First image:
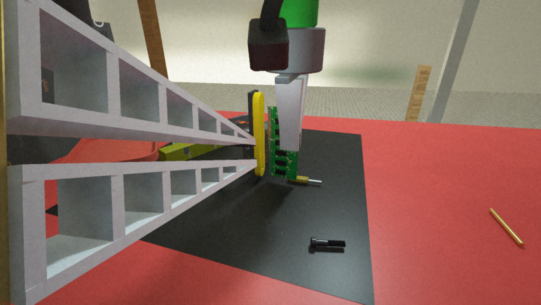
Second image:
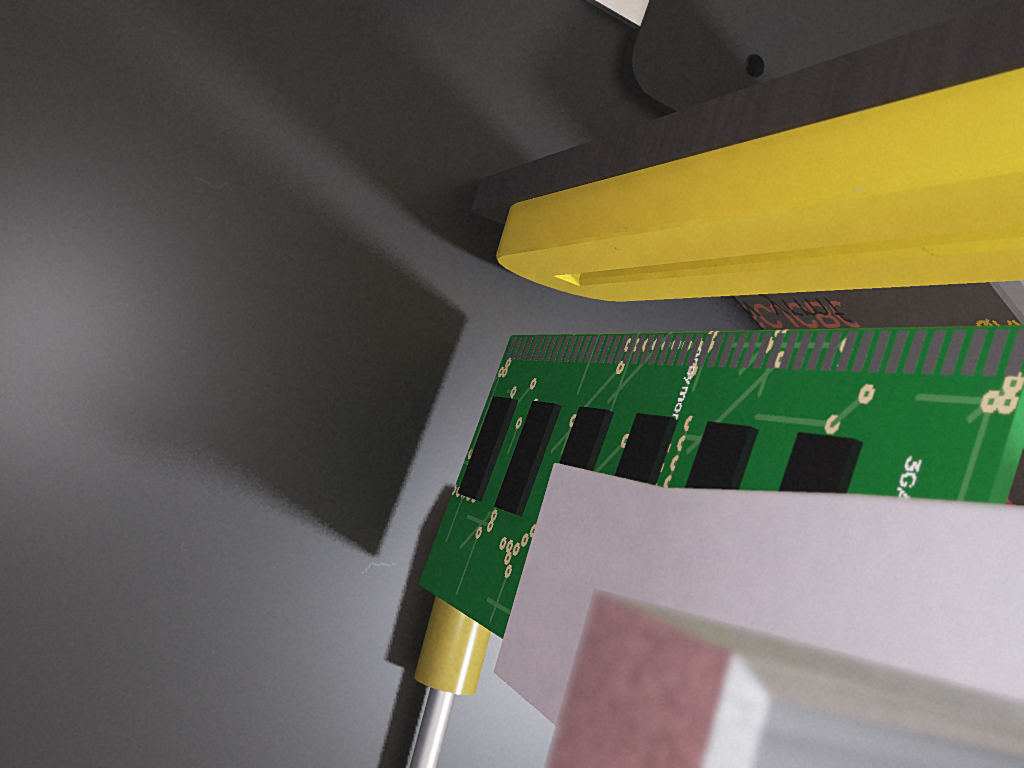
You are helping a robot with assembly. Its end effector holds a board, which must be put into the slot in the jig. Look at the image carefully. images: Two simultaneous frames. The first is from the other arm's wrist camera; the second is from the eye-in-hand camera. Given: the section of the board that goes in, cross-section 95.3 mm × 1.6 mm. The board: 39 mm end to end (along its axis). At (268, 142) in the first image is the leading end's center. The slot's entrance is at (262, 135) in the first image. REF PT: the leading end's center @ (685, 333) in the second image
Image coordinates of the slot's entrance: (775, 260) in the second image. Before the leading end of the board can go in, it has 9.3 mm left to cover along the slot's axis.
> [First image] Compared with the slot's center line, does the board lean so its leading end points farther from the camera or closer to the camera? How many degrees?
farther, 4 degrees
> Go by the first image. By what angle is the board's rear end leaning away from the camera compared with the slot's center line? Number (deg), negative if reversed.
-4
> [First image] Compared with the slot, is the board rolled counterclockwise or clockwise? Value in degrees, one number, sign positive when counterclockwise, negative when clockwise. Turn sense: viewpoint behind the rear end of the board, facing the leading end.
1
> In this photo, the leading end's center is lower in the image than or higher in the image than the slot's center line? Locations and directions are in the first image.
lower
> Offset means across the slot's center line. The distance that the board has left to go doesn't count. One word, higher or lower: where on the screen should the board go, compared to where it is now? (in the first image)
higher
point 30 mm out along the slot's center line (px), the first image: (284, 138)
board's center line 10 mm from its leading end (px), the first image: (275, 143)
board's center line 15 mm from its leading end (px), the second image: (640, 462)
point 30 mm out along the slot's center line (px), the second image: (698, 536)
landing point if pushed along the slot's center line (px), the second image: (708, 253)
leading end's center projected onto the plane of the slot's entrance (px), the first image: (261, 141)
